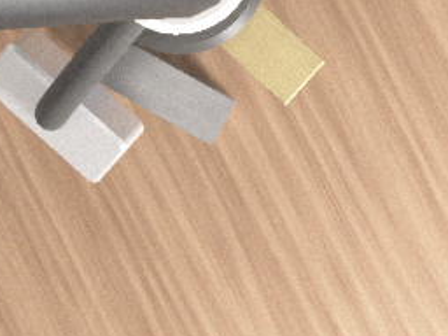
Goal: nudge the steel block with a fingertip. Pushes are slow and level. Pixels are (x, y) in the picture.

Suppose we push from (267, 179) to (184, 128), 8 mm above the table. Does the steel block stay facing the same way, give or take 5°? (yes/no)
no
